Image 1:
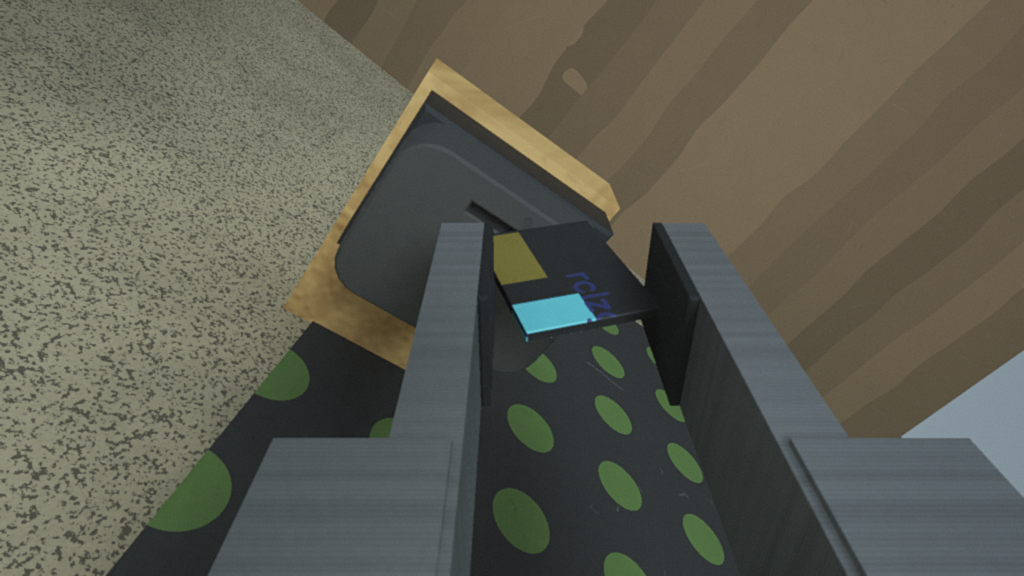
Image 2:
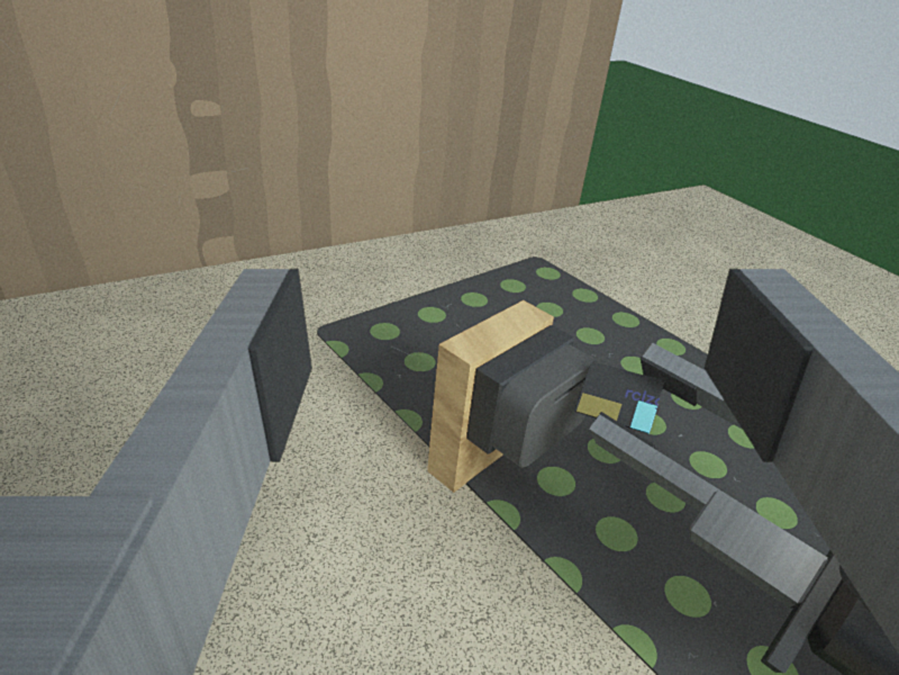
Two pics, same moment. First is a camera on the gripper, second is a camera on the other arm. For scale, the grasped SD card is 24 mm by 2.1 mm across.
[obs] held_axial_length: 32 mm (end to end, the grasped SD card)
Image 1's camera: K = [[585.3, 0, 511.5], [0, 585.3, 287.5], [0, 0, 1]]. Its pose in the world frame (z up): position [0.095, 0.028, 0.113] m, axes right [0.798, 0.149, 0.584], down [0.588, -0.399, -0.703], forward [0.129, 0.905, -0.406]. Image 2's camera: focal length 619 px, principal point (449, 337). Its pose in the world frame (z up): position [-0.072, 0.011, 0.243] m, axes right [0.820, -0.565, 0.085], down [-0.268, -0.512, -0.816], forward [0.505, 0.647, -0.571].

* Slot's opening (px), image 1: (515, 237)
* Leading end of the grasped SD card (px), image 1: (532, 232)
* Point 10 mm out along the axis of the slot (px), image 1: (516, 259)
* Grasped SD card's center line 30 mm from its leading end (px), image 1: (591, 317)
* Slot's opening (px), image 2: (571, 389)
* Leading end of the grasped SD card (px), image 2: (583, 386)
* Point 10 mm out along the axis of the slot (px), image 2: (589, 401)
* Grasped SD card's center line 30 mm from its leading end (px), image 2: (652, 405)
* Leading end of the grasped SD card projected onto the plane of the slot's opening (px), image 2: (574, 380)
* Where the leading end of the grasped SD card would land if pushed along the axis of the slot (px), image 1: (531, 222)
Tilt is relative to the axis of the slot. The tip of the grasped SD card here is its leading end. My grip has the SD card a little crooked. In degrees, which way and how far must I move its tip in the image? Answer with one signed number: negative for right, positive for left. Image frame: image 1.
-17°
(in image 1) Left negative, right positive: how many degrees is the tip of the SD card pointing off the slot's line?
-17°
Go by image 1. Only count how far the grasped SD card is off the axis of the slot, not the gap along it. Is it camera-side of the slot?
Yes.
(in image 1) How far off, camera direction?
3 mm too close to the camera.
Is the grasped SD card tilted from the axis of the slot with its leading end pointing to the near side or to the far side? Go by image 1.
Near side
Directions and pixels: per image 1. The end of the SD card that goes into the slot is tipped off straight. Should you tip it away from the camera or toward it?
away
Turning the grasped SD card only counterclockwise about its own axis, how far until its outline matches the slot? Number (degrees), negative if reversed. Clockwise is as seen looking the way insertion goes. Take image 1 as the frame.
-36
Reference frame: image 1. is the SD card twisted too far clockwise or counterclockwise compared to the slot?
counterclockwise
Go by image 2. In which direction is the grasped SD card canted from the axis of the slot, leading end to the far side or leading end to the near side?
Near side
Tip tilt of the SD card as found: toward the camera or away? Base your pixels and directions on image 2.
As found, the tip is tilted 9° toward the camera.
